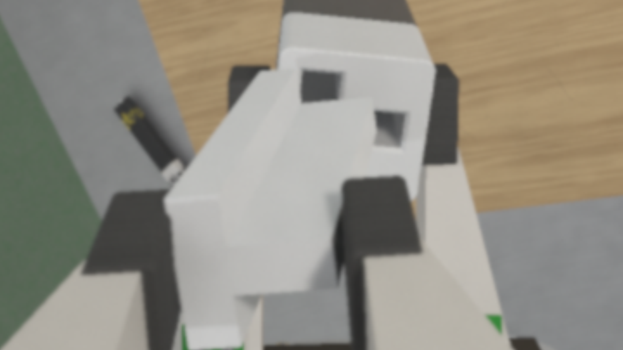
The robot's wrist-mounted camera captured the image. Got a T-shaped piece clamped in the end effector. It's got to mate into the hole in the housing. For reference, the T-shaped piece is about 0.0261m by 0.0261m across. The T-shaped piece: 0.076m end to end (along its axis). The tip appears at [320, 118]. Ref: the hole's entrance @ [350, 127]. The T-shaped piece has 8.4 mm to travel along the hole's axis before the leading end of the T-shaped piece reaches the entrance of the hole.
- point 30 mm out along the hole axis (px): [357, 182]
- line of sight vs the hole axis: 24°
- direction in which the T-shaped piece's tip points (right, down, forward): [0.10, -0.14, 0.98]
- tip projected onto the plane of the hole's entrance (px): [319, 105]
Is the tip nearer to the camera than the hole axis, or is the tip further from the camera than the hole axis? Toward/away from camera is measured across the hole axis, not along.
nearer
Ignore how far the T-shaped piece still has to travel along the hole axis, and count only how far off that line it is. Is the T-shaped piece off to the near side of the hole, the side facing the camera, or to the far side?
near
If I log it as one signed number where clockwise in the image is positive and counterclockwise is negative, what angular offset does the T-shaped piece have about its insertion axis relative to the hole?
-14°
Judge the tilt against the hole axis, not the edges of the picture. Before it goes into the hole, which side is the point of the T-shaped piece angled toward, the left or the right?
It's angled toward the right.
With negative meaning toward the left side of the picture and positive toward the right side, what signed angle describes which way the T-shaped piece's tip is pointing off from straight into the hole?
+9°
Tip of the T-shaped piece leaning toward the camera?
No
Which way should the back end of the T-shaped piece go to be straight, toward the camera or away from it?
Away from the camera, by 5°.
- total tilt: 10°
